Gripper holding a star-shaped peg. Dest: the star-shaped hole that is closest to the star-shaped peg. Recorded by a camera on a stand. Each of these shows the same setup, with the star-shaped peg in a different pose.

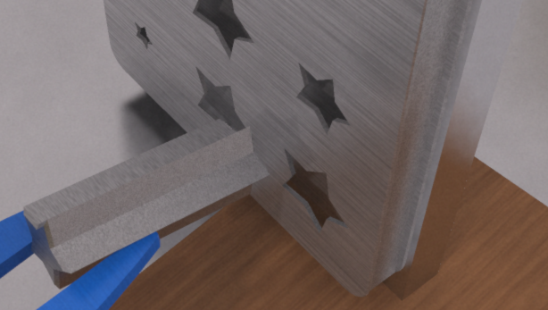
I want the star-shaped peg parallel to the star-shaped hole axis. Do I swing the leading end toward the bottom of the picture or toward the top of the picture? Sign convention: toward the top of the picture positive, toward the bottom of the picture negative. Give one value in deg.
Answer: +6.1

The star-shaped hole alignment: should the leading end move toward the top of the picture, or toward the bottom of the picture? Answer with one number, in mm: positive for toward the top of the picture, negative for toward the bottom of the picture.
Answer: +1.2

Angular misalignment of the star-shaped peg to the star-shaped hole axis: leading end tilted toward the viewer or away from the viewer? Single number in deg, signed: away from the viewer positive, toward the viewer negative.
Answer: +6.8

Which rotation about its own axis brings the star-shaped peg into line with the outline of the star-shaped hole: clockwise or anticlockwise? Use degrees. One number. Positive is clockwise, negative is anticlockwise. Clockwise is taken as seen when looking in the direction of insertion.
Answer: +12.8

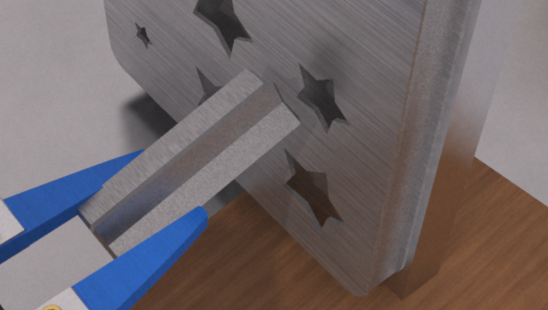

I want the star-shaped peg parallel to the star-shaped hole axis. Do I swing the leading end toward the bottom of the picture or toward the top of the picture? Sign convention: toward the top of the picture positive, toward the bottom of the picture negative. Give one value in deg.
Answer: -7.3

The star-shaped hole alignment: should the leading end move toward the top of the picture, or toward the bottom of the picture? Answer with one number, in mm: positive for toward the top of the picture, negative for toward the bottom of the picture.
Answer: -6.8

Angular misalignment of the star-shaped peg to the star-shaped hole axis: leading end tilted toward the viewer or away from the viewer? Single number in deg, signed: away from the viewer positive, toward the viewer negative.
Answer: -12.0

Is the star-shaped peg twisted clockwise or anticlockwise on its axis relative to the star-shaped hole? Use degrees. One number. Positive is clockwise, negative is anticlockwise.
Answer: -6.7

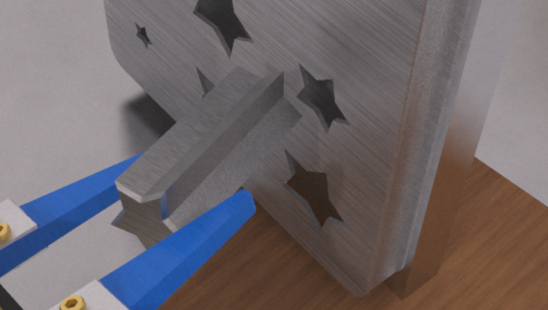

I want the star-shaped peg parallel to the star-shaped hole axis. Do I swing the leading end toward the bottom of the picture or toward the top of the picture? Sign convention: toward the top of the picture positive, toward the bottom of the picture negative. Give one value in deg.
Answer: -9.5

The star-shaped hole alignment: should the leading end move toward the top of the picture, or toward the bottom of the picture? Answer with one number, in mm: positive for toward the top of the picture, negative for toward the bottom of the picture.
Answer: -8.5

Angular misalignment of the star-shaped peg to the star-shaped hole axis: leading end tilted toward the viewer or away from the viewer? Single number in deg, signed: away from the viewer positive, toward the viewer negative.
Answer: +25.1

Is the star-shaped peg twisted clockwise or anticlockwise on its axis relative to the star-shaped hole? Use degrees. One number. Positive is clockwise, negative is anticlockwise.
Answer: -0.6

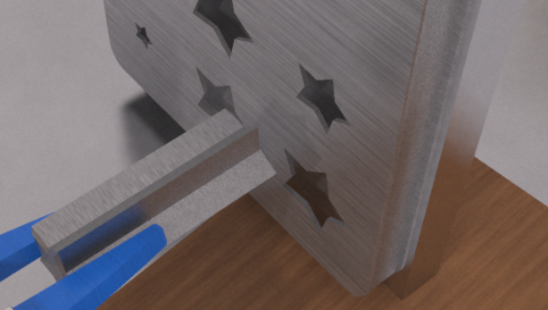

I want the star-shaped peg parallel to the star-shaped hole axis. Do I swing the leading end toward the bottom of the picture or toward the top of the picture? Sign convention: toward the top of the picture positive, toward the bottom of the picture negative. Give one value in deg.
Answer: 0.0

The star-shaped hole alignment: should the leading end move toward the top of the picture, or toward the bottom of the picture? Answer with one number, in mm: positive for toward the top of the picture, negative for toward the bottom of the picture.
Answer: 0.0

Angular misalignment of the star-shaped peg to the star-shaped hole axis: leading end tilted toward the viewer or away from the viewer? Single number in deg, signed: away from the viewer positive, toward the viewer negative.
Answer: +0.2

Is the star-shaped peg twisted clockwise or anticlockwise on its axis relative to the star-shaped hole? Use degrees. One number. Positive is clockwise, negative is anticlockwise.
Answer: 0.0
